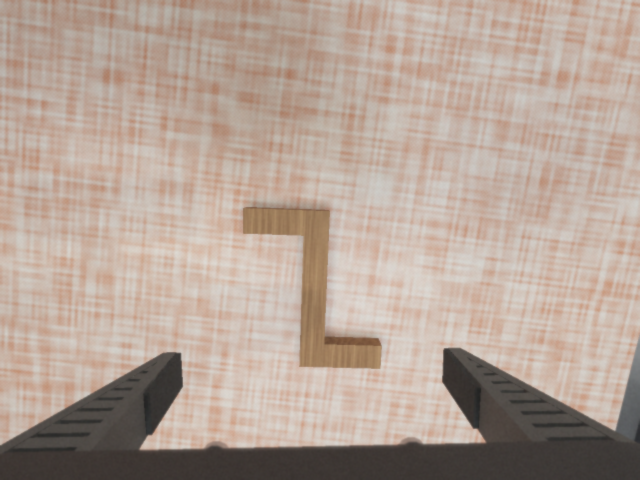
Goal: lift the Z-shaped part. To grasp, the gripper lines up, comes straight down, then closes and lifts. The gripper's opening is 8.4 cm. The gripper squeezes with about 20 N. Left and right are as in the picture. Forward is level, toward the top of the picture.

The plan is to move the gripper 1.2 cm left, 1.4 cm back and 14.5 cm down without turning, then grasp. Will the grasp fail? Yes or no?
Yes
